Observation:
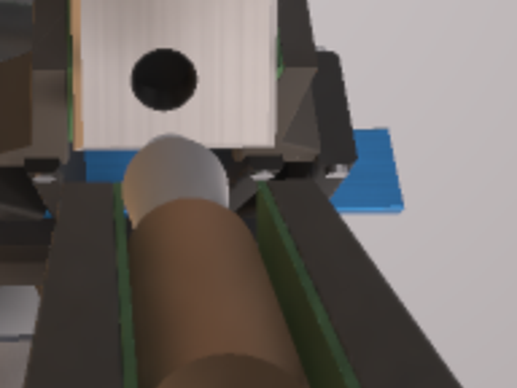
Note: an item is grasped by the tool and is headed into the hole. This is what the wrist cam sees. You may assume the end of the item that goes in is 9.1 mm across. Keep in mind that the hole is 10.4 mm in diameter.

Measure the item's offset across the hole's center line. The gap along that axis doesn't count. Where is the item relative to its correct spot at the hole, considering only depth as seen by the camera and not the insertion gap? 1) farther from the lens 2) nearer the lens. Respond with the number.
1

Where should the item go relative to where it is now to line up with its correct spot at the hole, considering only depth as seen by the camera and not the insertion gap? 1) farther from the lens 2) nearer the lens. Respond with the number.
2

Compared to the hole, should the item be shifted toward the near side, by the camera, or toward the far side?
Toward the near side, 1.7 mm.

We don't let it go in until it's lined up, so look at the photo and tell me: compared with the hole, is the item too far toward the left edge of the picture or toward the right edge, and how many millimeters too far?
Toward the left edge, 1.4 mm

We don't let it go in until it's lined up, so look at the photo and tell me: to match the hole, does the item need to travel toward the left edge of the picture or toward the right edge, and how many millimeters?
Toward the right edge, 1.4 mm

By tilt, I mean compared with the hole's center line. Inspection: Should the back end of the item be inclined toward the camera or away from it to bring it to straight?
The back end should be inclined 9° away from the camera.

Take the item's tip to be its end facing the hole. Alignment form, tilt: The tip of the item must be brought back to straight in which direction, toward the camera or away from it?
The tip must be brought back 9° toward the camera.

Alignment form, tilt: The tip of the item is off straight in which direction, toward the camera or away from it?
The tip is off straight by 9° away from the camera.
